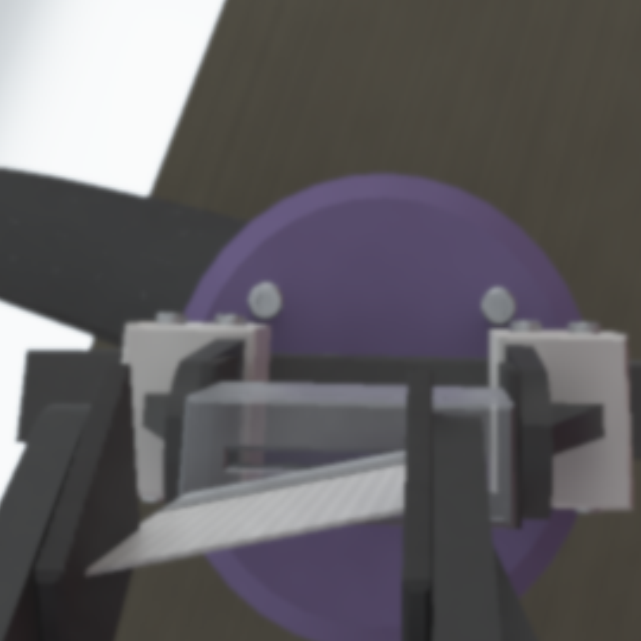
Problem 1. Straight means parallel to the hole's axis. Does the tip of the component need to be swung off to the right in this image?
No.
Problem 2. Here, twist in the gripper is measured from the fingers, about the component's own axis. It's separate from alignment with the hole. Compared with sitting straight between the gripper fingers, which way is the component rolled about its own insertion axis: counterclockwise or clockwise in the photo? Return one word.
counterclockwise
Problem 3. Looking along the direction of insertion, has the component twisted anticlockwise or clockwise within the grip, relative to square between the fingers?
anticlockwise
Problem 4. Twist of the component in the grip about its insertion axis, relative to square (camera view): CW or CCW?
CCW
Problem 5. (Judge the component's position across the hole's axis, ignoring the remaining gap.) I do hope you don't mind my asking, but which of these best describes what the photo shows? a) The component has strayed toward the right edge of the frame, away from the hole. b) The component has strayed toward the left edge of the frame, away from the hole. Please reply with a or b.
b
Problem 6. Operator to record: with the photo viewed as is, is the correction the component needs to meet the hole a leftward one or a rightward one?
Rightward
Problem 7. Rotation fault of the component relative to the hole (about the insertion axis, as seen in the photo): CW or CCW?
CCW
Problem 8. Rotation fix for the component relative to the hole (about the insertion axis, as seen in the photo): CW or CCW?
CW
